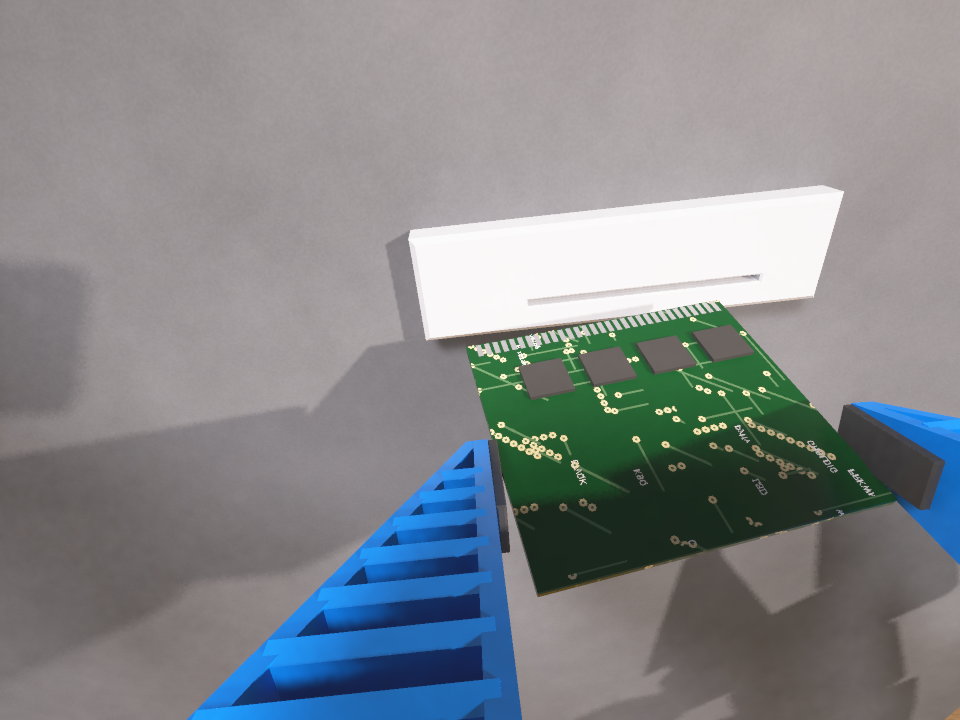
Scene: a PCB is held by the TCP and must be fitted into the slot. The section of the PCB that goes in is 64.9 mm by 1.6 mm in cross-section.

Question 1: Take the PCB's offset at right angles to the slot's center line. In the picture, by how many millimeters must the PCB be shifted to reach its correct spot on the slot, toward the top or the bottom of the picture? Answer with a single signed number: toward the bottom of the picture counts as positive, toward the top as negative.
-0.8 mm
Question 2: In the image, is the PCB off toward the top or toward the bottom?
Bottom
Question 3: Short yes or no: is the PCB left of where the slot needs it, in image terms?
Yes
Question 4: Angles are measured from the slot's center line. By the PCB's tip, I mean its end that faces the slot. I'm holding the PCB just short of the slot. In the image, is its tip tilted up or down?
Up
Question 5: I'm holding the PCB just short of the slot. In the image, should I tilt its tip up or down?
Down
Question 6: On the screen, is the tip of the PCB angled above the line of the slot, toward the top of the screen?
Yes
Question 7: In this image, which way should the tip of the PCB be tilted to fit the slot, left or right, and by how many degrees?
Right, 9 degrees
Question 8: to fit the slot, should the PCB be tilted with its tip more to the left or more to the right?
right
